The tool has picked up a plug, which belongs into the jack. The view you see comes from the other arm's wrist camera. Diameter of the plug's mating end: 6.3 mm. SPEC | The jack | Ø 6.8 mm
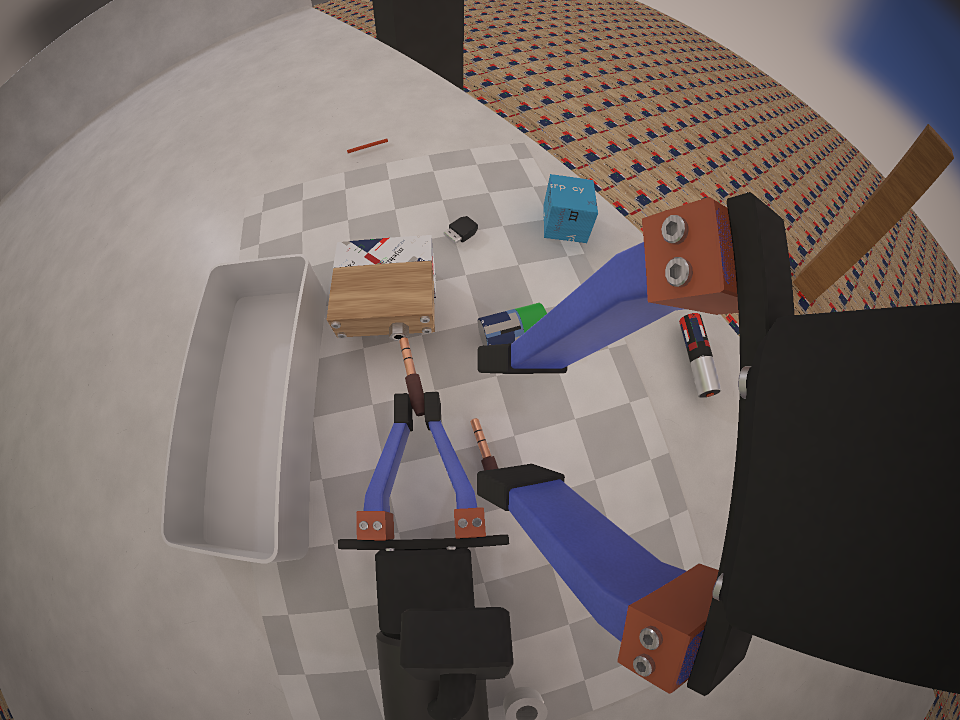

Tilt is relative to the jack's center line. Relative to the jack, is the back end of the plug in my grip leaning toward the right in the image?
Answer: Yes

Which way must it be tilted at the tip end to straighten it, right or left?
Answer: right

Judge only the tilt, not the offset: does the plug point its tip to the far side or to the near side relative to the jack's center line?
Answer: far side
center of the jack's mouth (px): x=398, y=337
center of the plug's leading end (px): x=403, y=339
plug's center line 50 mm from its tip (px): x=418, y=404
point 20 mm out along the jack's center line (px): x=398, y=363
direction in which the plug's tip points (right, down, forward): [-0.27, -0.85, 0.45]
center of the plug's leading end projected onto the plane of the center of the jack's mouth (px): x=403, y=337
